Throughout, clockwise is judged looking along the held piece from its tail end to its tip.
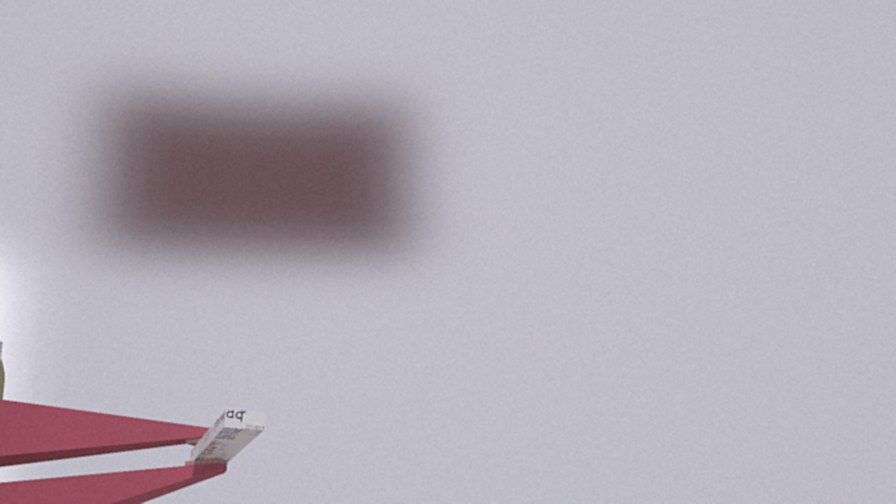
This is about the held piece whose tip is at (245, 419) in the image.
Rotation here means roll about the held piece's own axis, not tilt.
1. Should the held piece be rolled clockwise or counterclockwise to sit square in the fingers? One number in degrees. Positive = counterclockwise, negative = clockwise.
-4
